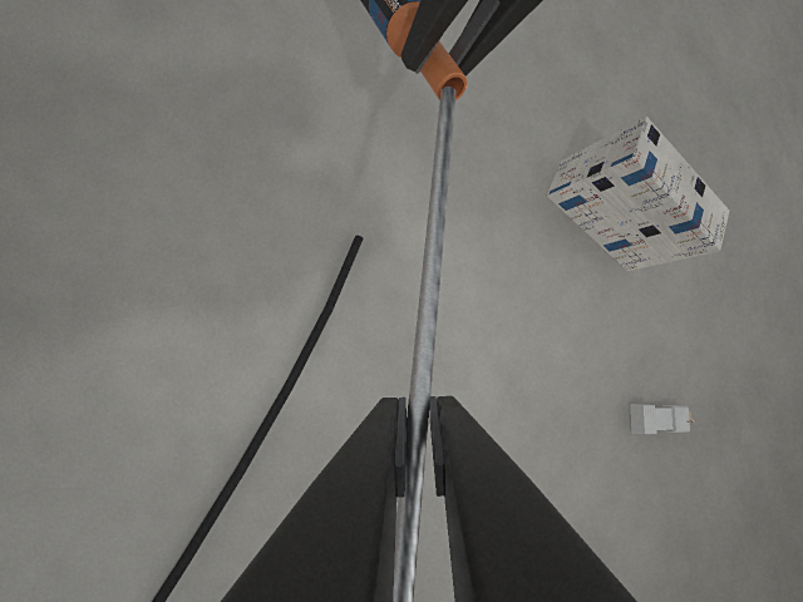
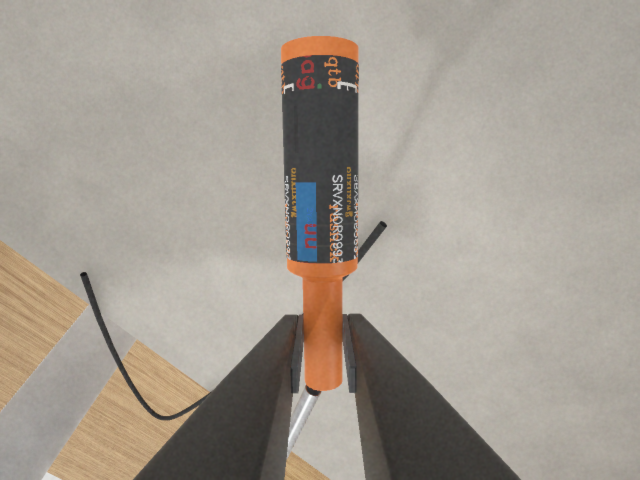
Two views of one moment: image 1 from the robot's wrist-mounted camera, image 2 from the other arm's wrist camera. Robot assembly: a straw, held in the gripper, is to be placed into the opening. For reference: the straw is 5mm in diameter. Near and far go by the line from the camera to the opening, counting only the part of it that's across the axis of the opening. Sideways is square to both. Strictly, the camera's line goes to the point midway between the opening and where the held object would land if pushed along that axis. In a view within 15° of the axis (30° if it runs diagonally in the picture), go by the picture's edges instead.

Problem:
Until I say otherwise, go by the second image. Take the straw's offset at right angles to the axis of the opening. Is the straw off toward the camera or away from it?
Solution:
away
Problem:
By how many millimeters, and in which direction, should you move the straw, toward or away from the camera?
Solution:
1 mm toward the camera
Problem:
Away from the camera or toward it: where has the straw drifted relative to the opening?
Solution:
Away from it
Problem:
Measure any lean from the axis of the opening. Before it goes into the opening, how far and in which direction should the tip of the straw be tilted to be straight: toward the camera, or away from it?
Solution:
20° away from the camera
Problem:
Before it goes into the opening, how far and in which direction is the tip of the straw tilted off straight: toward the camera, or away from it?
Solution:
20° toward the camera
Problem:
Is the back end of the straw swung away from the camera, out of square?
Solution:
Yes
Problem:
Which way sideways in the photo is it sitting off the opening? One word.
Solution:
left
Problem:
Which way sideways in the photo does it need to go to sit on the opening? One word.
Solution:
right
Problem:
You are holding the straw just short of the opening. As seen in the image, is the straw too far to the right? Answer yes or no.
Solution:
No
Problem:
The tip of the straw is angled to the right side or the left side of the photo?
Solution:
It is angled to the right side.
